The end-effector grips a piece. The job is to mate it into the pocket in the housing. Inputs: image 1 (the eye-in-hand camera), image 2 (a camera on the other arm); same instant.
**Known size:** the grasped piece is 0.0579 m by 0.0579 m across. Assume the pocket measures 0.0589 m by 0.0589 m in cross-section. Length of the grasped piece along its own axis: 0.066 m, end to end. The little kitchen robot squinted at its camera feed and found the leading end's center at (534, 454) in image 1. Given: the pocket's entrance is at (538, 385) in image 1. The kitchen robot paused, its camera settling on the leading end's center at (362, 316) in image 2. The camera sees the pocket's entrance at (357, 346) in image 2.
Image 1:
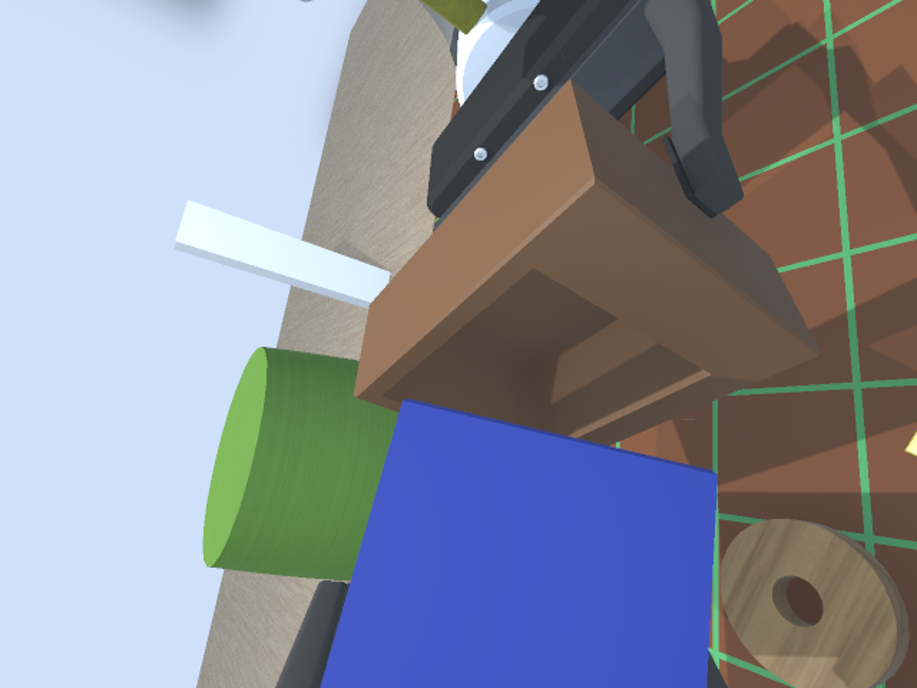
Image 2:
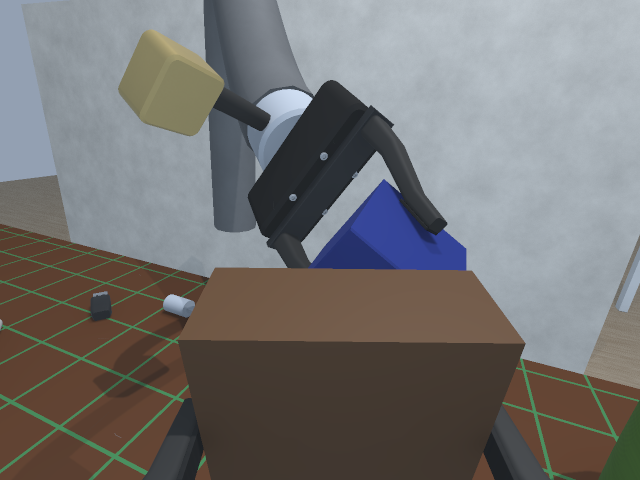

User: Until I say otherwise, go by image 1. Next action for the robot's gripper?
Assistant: Swing the piece's tail end 15 deg right and 14 deg toward the camera, pivoting on its leading end. Twist it 34 deg clockwise, as seen from its tail end. Shift the piece 3 mm right and 3 mm toward the camera. Then push it straight in.
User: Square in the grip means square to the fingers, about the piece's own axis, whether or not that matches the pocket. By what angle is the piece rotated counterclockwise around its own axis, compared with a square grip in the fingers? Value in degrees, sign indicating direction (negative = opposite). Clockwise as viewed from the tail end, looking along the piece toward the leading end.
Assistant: 0
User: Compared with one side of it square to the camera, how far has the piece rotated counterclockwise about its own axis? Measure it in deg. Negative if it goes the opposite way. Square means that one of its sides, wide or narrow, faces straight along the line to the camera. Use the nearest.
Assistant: -6
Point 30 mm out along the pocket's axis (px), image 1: (549, 502)
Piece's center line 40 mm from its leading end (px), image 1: (499, 642)
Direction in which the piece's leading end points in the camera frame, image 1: [0.23, -0.91, 0.34]
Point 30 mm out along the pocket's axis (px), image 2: (351, 298)
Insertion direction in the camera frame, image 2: [0.00, 0.46, -0.89]
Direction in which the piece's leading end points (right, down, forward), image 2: [-0.35, 0.43, -0.83]
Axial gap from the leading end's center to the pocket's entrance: 18 mm
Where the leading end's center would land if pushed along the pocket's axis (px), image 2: (367, 346)
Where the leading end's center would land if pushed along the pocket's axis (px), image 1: (529, 391)
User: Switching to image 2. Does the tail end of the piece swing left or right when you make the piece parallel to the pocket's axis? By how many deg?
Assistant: Left, 20 deg
